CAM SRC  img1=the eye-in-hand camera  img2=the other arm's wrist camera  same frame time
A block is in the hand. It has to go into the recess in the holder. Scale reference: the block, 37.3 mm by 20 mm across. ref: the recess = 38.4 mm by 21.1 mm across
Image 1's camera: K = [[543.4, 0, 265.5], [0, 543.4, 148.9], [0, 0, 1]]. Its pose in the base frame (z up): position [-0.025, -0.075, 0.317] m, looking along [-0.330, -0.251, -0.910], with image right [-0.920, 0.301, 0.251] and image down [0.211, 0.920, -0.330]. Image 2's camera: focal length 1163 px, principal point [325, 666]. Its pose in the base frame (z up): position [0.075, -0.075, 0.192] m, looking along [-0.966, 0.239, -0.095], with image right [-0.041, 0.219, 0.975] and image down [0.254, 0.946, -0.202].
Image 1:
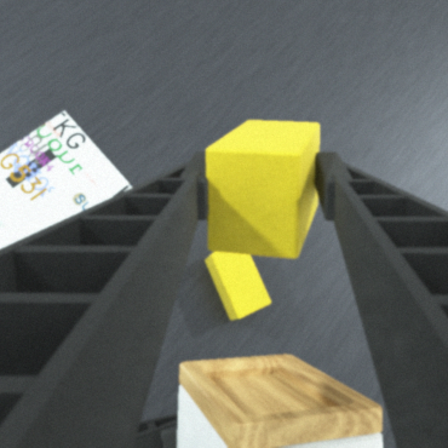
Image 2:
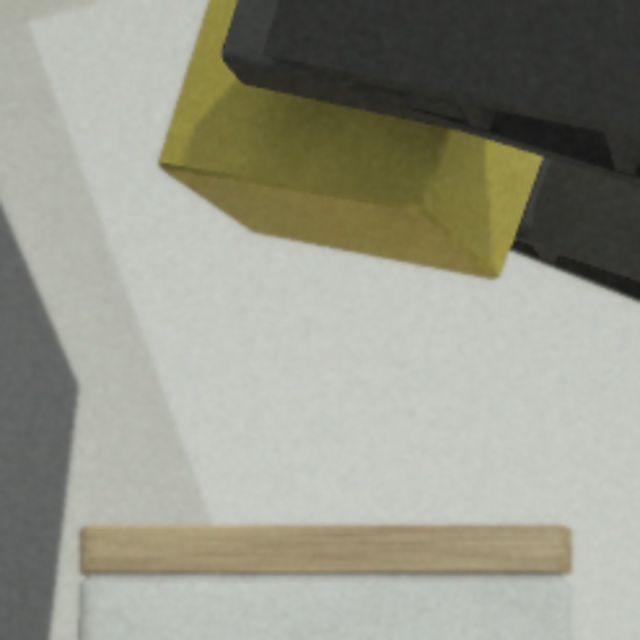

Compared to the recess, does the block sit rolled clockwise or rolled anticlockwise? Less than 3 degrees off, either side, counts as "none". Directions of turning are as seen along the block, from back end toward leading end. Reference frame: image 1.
Clockwise

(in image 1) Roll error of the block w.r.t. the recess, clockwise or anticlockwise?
Clockwise

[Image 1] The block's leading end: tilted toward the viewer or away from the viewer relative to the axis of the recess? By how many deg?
Away, 21 degrees

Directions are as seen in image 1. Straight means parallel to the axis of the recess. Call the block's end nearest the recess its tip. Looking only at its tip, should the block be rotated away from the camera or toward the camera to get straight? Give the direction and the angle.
Toward the camera, 21°

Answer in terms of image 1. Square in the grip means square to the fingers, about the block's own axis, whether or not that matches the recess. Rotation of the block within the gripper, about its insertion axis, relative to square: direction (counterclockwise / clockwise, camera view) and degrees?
clockwise, 12°

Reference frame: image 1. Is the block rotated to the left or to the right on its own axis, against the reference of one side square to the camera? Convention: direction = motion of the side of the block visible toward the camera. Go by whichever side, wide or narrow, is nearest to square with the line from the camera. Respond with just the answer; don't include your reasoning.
Left

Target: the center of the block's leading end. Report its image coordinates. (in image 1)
[269, 225]

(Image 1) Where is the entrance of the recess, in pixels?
[268, 381]

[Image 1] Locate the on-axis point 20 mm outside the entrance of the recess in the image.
[269, 294]

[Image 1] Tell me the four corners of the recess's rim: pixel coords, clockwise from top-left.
[204, 365], [279, 359], [347, 401], [252, 412]

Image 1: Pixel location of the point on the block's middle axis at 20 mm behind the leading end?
[269, 146]

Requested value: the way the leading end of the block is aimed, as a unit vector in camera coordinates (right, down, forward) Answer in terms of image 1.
[0.00, 0.98, 0.22]

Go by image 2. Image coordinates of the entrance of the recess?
[325, 544]

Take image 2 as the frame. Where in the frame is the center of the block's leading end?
[325, 223]

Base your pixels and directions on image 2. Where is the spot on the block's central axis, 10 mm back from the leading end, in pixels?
[354, 136]

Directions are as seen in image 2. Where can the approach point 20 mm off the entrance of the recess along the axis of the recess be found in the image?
[325, 368]

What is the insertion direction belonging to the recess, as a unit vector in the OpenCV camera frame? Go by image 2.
[0.00, 1.00, -0.01]

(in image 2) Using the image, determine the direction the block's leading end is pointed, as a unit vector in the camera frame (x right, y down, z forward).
[-0.33, 0.94, 0.12]

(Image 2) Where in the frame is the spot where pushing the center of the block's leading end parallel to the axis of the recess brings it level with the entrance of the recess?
[325, 543]

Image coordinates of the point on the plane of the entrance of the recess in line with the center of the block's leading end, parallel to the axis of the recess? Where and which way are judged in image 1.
[267, 381]
